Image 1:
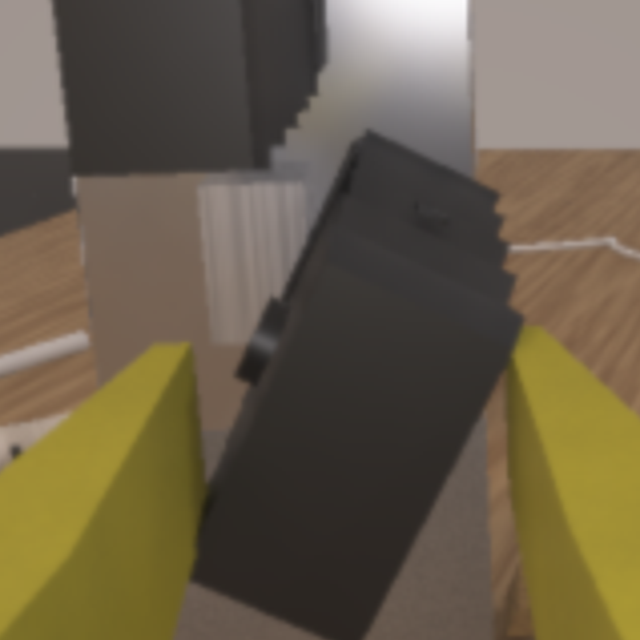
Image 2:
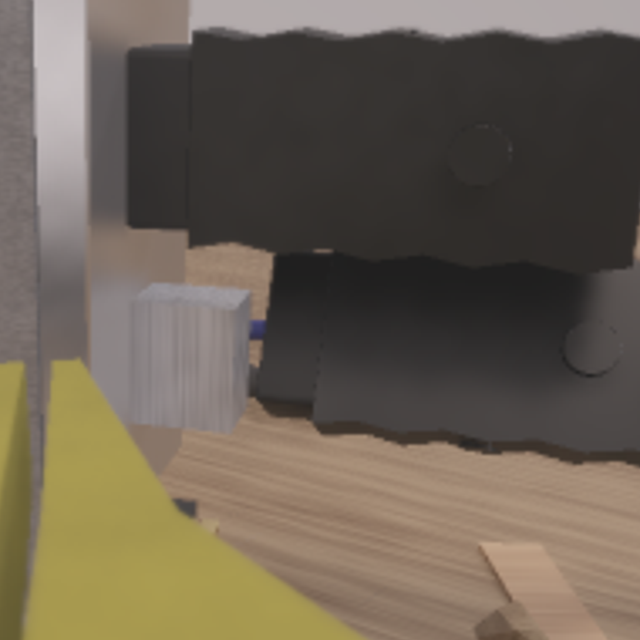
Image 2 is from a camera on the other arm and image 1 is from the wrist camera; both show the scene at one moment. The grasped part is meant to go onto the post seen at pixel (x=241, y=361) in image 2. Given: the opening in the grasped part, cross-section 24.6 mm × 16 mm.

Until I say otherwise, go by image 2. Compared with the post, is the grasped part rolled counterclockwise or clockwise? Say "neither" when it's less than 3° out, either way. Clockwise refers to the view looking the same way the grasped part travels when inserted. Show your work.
Across its leading end, its midline runs from (263, 409) to (282, 261)
Matched to the post, that would run from (269, 406) to (276, 260)
So it's rolled about 28° clockwise
Answer: clockwise
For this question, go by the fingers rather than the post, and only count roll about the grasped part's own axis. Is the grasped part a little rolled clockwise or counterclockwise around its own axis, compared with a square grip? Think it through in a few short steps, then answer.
Across its leading end, its midline runs from (263, 409) to (282, 261)
Square in the fingers, that would run from (269, 406) to (276, 260)
So it's rolled about 28° clockwise
Answer: clockwise
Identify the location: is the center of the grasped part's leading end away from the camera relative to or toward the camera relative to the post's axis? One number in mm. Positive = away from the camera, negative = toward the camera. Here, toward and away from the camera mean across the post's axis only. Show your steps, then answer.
Image 2: leading end at (272, 334), post at (241, 361)
Image 1: leading end at (380, 262), post at (256, 264)
Let g be the gap along the axis, d the offset away from image 2's camera, and s the offset downward in image 2
s ≈ -5.6 mm
In image 2 it looks 5.7 mm out along the axis: 0.98 g + 0.19 d = 5.7
In image 1 it looks 15.5 mm across the axis (right is positive): 0.97 d + 0.24 s = 15.5
Solving: g = 2.4 mm, d = 17.4 mm
Answer: 17.4
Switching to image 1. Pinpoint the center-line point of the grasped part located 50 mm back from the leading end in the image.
(362, 362)
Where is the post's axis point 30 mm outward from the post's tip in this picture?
(228, 318)
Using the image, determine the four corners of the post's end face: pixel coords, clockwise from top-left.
(197, 186), (302, 182), (313, 341), (211, 345)
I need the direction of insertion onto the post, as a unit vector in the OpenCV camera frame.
[0.00, -0.30, 0.95]
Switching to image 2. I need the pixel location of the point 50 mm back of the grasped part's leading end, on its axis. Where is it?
(536, 357)
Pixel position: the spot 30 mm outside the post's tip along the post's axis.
(405, 376)
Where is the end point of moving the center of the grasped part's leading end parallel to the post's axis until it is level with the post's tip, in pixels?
(260, 333)
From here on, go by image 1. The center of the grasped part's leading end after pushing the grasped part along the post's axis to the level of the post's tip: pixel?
(381, 258)
